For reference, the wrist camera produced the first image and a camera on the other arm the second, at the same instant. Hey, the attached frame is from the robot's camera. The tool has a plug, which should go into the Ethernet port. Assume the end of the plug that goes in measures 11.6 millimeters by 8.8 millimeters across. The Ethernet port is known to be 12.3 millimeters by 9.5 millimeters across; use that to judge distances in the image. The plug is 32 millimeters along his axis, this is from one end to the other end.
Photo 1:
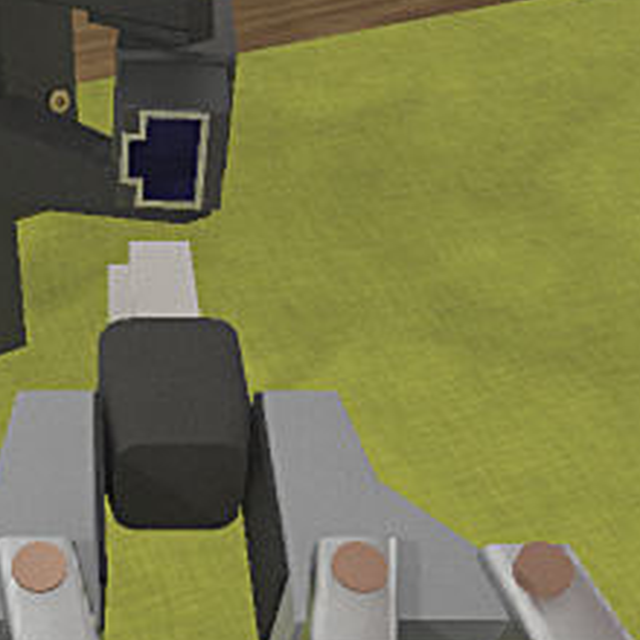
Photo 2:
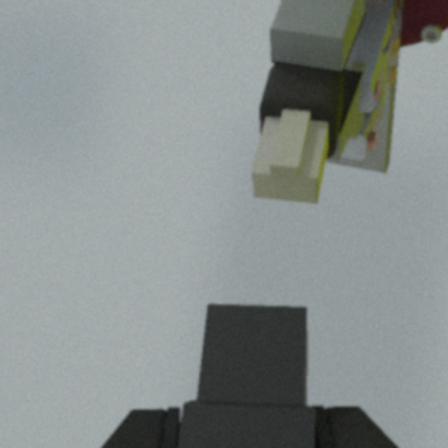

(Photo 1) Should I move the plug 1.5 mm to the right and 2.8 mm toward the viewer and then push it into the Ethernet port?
Not yet. Tilt the plug's tail end 5.0° to the left and 6.9° toward the viewer, pivoting on its tip. Then make that move, and guide it straight in.
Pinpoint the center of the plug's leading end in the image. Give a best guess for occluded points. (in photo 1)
(156, 280)
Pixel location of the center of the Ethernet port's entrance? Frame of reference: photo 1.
(171, 160)
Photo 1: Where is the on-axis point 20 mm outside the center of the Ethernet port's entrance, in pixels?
(169, 231)
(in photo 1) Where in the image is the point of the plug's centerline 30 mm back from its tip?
(176, 470)
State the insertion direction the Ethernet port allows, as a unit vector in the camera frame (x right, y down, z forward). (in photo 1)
[0.09, -0.56, 0.82]
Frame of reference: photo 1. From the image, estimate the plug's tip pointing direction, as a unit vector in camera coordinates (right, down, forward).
[0.00, -0.66, 0.75]
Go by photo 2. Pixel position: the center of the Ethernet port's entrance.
(259, 327)
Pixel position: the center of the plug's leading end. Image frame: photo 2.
(284, 188)
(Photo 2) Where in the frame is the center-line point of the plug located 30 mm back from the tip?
(308, 81)
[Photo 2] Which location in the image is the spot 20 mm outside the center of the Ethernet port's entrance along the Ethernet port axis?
(266, 224)
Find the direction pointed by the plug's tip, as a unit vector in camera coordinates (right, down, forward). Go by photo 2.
[-0.21, 0.69, -0.69]
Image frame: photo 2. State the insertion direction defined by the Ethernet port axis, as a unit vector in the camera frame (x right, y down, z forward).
[-0.09, 0.76, -0.64]
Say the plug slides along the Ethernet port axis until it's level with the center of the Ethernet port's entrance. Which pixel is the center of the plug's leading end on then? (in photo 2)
(277, 323)
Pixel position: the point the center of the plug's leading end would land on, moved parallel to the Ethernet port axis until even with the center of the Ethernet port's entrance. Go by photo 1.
(160, 179)
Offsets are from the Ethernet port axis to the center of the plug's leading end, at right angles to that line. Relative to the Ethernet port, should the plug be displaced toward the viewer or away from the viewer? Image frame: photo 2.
Away from the viewer
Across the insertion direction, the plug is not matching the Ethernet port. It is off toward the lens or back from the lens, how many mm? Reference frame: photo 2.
Toward the lens, 1.6 mm.
